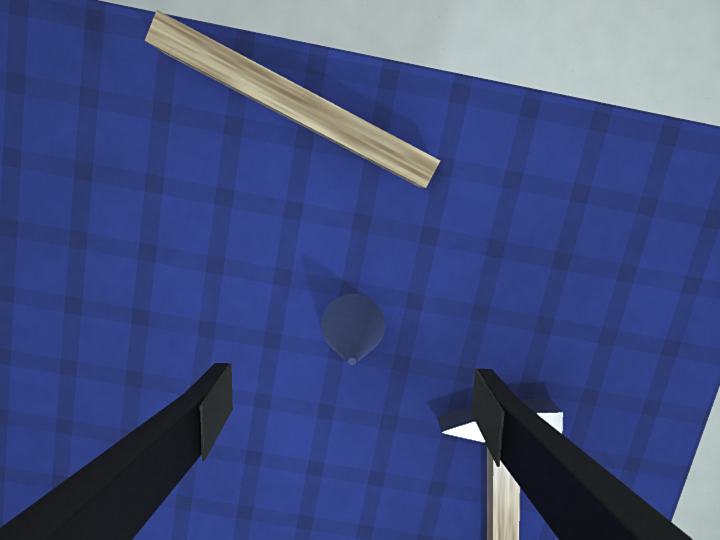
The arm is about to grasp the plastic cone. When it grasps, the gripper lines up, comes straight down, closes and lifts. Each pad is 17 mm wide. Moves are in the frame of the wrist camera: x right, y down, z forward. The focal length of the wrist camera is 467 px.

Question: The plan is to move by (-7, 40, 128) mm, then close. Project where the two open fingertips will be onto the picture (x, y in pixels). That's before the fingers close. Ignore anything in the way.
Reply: (278, 399) and (412, 402)

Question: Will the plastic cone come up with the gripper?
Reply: No.

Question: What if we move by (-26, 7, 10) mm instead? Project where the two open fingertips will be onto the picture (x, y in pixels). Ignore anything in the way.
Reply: (168, 400) and (396, 405)

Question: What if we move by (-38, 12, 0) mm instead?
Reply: (120, 421) and (362, 426)

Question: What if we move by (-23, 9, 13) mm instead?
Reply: (179, 402) and (402, 407)

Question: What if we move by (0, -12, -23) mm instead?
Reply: (210, 366) and (491, 372)
